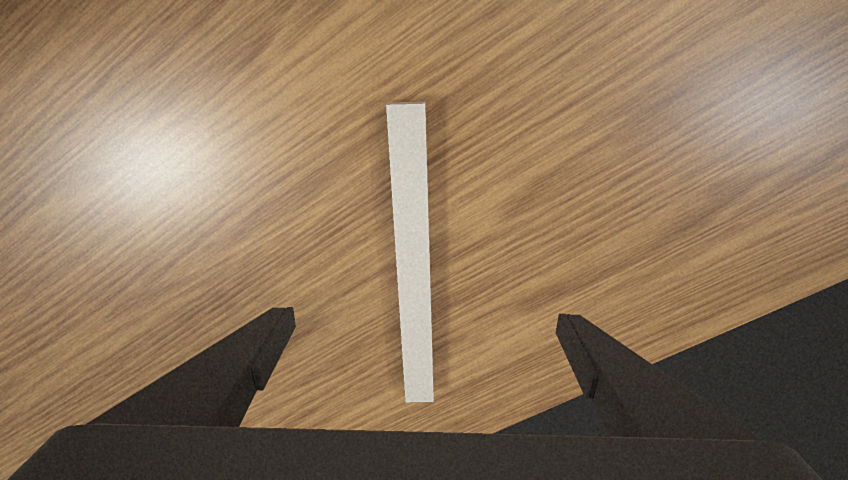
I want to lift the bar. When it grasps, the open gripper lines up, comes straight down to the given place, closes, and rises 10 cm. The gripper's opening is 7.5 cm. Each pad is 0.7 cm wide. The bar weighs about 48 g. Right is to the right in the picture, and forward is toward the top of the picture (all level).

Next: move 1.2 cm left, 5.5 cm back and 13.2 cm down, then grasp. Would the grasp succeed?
Yes

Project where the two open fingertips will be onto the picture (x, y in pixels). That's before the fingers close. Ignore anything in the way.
(351, 269) and (468, 272)

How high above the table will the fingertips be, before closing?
0.4 cm

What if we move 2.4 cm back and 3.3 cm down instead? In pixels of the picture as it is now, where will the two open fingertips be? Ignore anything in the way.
(329, 318) and (524, 322)

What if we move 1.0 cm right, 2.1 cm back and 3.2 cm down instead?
(354, 315) and (552, 320)

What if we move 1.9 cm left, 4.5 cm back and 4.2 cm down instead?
(294, 349) and (470, 353)

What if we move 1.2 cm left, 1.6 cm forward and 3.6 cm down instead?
(287, 220) and (500, 224)
